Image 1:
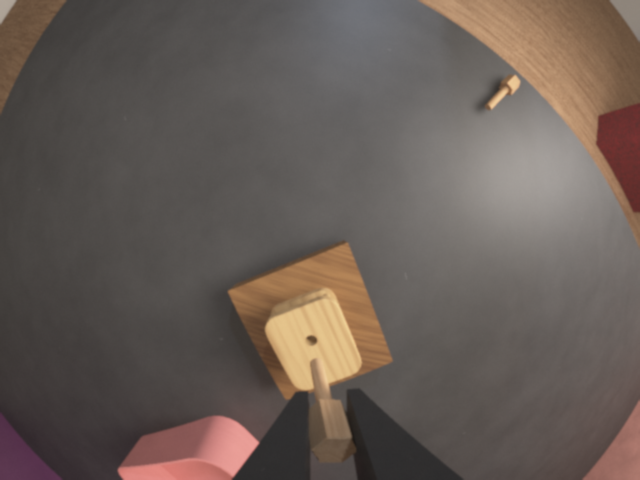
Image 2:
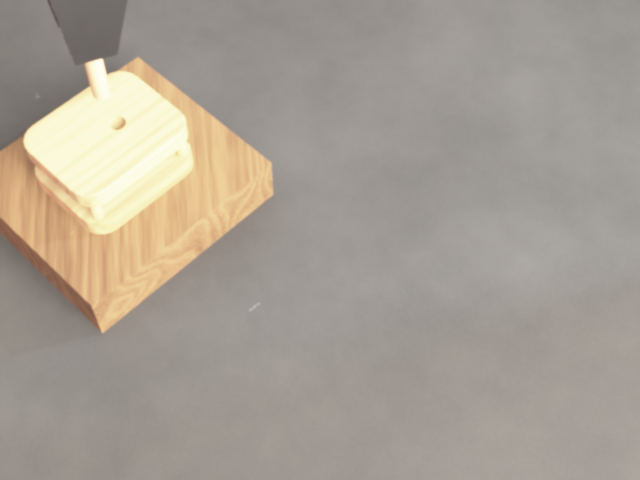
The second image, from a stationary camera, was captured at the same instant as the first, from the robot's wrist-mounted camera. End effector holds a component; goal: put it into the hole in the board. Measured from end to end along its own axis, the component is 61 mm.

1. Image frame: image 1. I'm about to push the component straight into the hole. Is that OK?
Not yet. Swing the component's tail end 5 deg left, pivoting on its leading end. Shift the component 2.5 mm left and 3.1 mm towards the camera. Then push it straight in.
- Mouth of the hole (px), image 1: (311, 340)
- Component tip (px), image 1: (316, 363)
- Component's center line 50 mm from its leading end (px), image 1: (330, 429)
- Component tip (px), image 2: (101, 93)
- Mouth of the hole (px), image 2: (117, 122)
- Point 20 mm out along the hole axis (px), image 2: (108, 89)
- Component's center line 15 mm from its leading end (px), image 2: (95, 68)
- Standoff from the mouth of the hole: 21.8 mm
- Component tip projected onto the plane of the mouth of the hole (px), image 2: (111, 129)
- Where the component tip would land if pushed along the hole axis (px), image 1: (315, 345)
